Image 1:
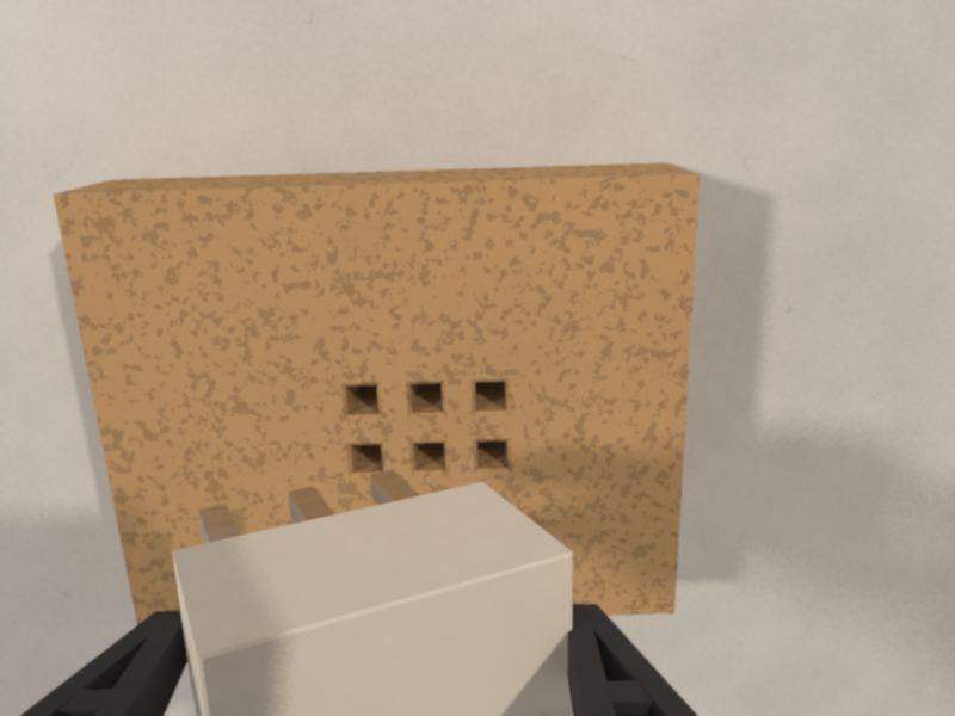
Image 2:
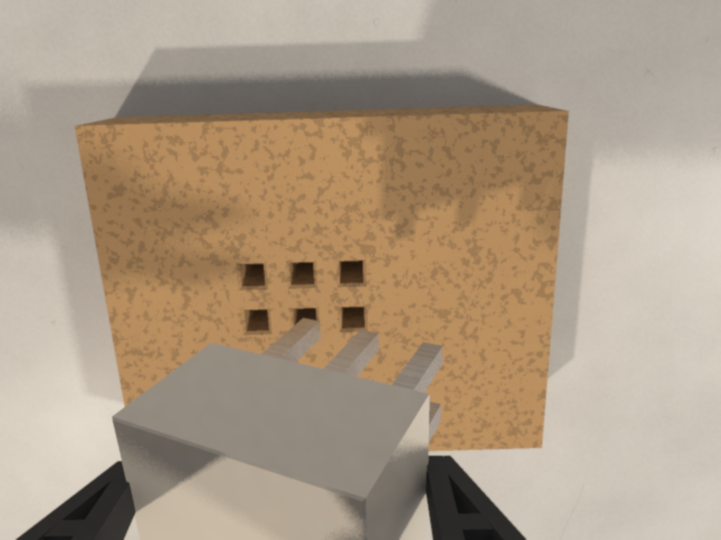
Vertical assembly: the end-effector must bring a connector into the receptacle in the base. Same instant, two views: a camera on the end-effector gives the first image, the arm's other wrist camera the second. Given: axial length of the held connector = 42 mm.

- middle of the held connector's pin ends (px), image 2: (370, 368)
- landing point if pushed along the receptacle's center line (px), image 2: (366, 295)
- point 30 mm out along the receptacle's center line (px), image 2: (290, 352)
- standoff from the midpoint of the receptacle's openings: 37.6 mm

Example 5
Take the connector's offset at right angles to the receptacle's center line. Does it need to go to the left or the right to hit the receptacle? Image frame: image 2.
left

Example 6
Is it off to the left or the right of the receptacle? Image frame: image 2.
right

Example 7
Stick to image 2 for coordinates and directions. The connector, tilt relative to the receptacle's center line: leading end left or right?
right

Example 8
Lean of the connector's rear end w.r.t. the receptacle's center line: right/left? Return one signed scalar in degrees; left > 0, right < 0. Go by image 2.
25

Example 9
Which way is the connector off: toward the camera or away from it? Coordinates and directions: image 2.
Toward the camera, 2.1 mm.
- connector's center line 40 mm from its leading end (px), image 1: (404, 702)

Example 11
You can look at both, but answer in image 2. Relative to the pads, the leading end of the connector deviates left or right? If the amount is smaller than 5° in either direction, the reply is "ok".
right
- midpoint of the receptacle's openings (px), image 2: (303, 297)
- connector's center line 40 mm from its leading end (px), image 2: (244, 521)
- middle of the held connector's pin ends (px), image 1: (305, 538)
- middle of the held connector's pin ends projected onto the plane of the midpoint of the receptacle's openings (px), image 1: (345, 432)
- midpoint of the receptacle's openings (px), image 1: (428, 429)

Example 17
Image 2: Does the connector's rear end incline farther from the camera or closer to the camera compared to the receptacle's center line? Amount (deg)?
farther, 8°
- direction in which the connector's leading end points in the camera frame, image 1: [-0.44, -0.21, 0.88]
